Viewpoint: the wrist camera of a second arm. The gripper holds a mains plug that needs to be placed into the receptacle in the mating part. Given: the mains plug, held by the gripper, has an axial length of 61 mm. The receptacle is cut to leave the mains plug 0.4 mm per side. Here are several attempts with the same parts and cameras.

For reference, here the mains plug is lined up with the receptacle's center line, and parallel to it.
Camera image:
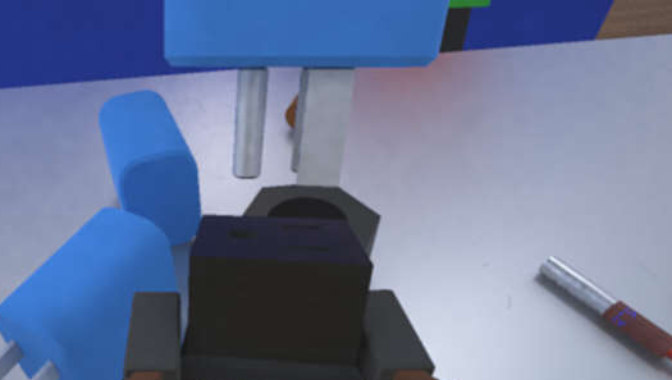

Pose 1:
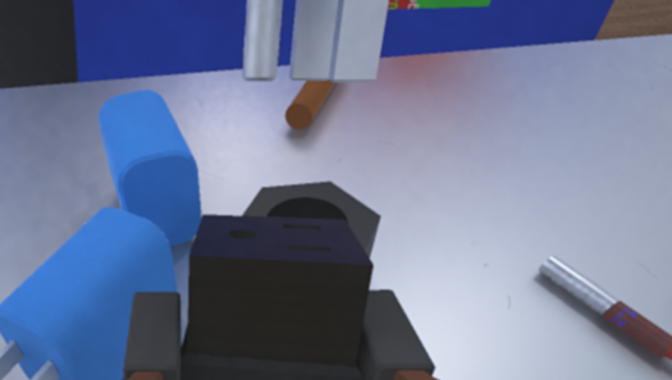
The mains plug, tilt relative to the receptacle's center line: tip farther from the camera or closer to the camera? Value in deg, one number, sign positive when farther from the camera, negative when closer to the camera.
0.0
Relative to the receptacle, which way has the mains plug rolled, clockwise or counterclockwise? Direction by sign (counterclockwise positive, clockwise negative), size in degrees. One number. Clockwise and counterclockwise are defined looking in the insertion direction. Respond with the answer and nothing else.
20.8
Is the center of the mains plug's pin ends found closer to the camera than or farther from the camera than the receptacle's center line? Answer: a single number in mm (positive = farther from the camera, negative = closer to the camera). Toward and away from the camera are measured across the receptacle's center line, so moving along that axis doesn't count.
-5.3
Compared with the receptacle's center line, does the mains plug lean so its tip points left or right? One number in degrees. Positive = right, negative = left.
0.0
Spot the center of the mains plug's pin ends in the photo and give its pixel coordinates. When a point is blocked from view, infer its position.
(296, 81)
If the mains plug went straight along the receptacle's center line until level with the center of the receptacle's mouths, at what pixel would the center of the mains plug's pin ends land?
(280, 245)

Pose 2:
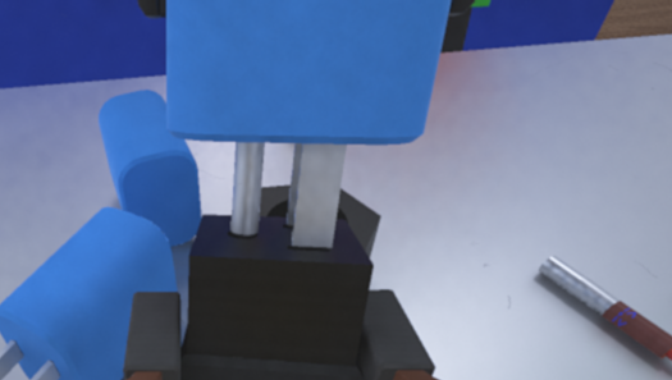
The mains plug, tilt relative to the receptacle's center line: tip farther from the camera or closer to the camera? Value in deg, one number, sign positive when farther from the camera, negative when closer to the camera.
-0.1
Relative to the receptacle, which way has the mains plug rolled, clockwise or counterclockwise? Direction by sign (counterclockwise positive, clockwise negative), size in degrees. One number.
0.0
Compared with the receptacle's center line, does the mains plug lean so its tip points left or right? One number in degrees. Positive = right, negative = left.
0.2
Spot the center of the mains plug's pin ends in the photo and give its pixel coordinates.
(277, 234)
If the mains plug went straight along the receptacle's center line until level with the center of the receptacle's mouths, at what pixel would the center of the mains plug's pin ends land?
(277, 235)

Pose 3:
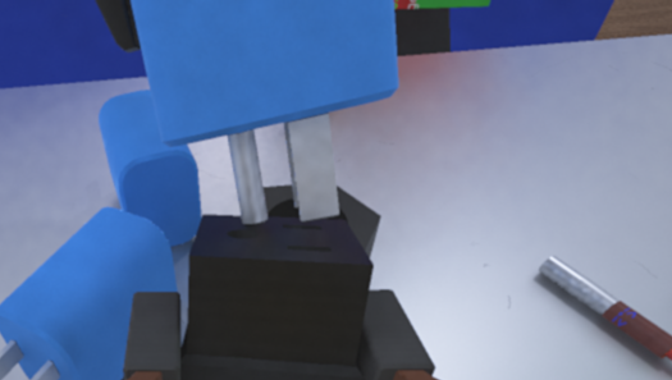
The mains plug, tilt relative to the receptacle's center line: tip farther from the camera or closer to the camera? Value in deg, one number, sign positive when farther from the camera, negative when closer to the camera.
-2.2
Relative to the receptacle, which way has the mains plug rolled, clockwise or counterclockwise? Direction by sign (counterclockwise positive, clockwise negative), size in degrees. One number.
0.0
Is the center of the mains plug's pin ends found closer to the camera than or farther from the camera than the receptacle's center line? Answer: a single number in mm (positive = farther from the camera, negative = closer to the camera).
5.8
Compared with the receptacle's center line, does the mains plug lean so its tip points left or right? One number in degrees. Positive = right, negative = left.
13.6
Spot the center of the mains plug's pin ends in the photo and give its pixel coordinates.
(287, 217)
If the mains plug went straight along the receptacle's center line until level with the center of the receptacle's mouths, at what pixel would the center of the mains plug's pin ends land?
(286, 227)

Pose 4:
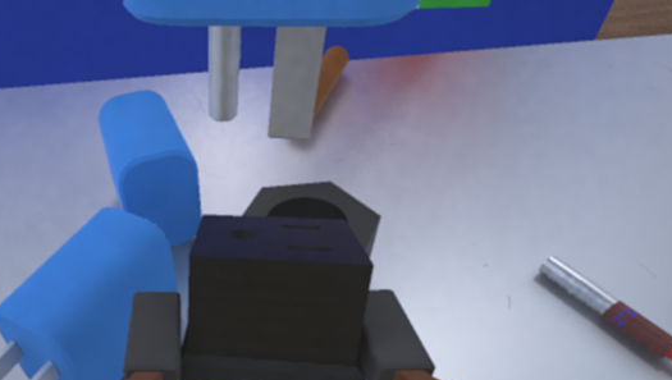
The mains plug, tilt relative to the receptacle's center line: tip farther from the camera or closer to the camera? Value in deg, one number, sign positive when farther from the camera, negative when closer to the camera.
19.4
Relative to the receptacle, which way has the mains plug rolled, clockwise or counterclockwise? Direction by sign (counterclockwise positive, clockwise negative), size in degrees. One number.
-4.4
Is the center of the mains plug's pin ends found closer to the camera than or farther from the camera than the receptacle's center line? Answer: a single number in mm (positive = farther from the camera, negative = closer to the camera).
1.1
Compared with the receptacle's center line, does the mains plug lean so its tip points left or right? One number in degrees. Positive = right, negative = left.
-0.4
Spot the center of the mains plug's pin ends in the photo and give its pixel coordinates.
(258, 118)
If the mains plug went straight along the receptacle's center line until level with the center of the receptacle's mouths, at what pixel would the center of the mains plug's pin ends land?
(250, 232)
